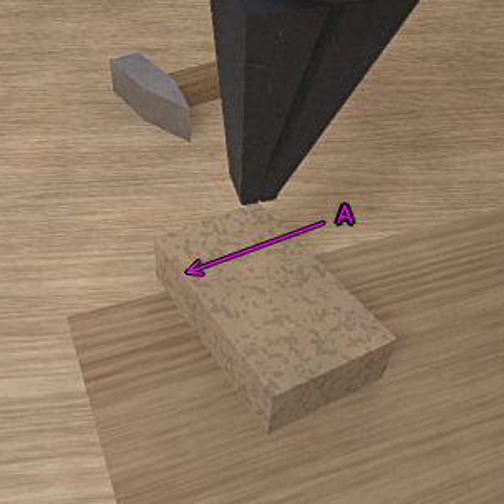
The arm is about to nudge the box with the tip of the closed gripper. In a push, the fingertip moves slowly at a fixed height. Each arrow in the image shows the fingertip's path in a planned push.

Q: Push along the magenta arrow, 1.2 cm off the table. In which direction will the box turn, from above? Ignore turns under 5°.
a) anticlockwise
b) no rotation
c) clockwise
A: a
